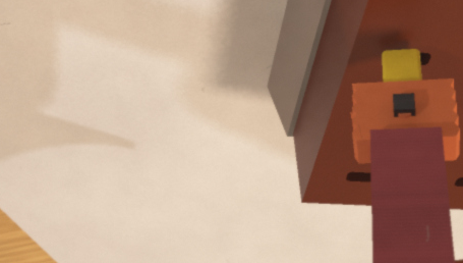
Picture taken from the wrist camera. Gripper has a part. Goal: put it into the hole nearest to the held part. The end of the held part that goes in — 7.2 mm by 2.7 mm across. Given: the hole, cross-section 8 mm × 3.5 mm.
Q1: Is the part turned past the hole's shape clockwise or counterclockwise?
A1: counterclockwise

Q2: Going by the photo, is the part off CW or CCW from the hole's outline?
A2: It's off 18.1° CCW.

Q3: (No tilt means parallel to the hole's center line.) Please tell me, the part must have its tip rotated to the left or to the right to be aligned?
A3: To the left.

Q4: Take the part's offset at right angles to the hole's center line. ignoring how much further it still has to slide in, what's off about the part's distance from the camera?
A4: it's too close

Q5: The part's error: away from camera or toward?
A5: Toward the camera.

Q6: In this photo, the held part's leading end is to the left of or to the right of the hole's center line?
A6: Left

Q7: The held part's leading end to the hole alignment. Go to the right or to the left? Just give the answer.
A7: Right
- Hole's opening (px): (411, 58)
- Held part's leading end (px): (400, 54)
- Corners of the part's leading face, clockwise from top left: (381, 50), (419, 48), (419, 58), (382, 60)
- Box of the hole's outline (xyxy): [391, 50, 431, 65]
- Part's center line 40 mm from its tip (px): (411, 227)
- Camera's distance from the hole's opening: 16.3 cm
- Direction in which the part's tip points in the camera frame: [0.07, -0.72, 0.69]
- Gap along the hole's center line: 2 mm
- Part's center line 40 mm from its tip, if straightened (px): (447, 227)
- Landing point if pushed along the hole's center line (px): (398, 46)
